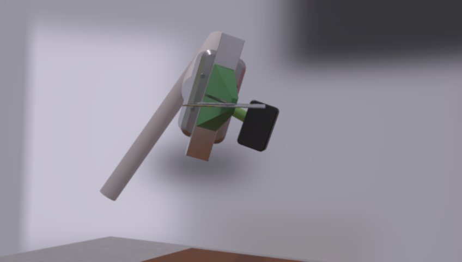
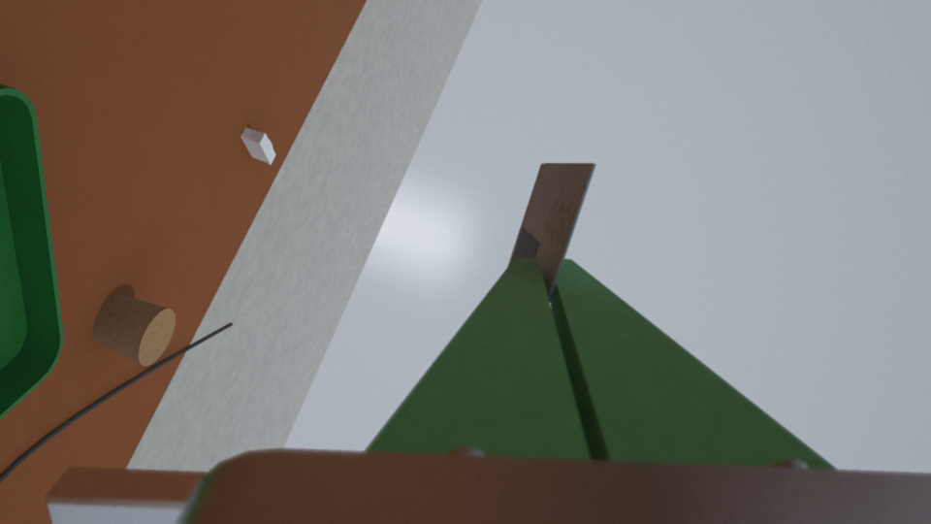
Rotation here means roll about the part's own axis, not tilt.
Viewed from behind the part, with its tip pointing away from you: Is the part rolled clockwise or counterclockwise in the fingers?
Clockwise

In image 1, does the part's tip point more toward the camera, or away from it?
Toward

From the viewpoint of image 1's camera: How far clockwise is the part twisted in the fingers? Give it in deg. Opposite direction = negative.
-15
